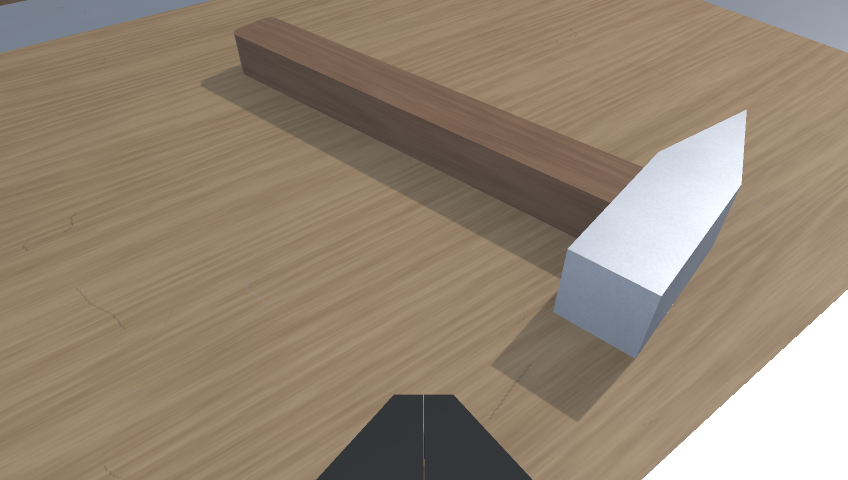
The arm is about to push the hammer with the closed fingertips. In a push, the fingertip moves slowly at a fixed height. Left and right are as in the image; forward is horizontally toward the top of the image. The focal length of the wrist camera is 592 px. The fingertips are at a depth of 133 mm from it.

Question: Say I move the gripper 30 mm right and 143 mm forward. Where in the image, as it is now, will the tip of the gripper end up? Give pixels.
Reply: [499, 97]

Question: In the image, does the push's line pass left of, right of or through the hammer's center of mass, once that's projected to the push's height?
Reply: Left of it

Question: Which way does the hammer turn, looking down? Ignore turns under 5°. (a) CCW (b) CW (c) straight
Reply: b

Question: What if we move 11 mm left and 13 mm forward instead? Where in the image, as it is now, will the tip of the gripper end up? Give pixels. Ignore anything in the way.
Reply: [378, 377]

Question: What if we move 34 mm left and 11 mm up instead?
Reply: [263, 400]

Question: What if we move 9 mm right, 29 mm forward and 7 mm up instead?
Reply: [458, 306]
